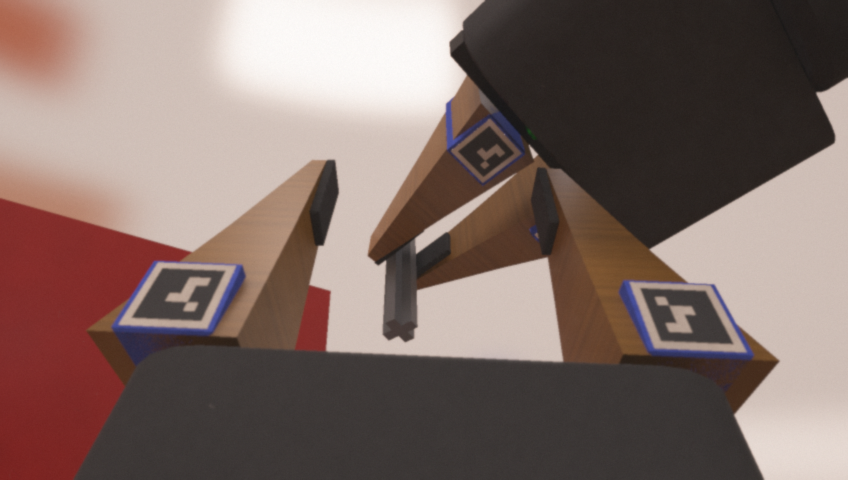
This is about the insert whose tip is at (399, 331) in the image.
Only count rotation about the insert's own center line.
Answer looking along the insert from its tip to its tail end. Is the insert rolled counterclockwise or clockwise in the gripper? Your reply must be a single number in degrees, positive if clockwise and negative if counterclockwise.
+11

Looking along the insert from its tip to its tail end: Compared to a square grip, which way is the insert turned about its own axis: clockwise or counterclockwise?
Clockwise

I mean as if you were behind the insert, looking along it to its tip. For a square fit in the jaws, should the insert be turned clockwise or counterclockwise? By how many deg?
Clockwise, 11°

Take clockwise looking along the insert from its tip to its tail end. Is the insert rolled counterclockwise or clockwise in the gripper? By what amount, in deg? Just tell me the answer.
Clockwise, 11°
